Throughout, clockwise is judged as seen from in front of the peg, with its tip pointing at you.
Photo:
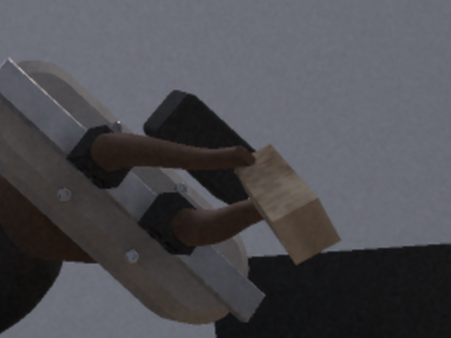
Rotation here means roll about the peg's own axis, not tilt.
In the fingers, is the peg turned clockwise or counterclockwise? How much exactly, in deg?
Clockwise, 17°
